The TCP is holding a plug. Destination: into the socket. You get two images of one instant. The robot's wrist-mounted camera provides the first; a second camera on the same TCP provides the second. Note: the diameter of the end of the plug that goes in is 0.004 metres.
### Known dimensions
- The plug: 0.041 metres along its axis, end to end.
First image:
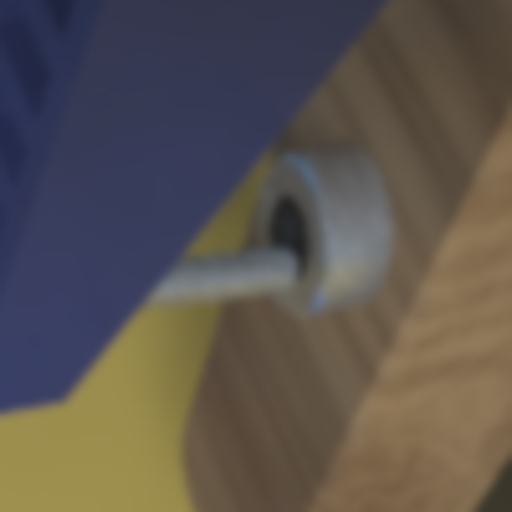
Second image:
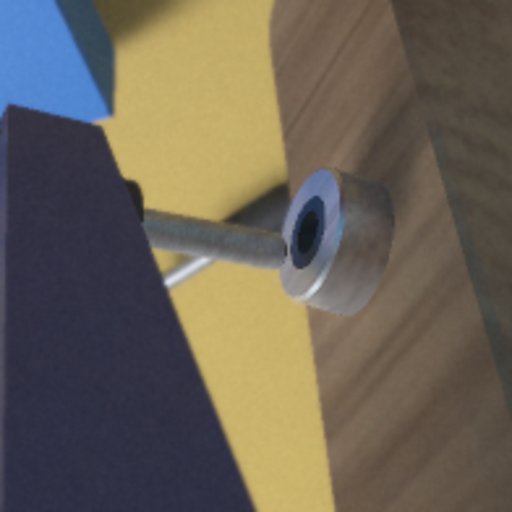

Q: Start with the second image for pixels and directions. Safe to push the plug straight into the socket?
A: No. Swing the plug's back end 5° toward the top of the picture and 7° away from the viewer, pivoting on its tip. Shift the plug 2.9 mm toward the top of the picture and 2.2 mm toward the viewer. Then push it straight in.
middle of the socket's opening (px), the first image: (289, 238)
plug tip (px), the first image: (289, 269)
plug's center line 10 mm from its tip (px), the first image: (187, 280)
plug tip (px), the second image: (280, 252)
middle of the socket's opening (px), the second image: (307, 232)
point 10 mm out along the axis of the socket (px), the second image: (220, 206)
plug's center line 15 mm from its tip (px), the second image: (152, 228)
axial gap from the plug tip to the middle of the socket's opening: 1.5 mm
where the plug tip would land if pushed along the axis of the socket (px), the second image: (293, 256)
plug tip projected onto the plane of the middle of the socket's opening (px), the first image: (305, 265)
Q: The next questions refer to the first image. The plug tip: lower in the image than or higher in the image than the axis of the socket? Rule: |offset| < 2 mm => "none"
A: lower
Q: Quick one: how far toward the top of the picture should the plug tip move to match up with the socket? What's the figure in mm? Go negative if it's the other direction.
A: 2.6
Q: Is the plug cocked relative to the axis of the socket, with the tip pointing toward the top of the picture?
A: no
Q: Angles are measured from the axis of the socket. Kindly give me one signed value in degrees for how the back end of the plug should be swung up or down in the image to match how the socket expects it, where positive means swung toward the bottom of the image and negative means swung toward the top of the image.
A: +6°
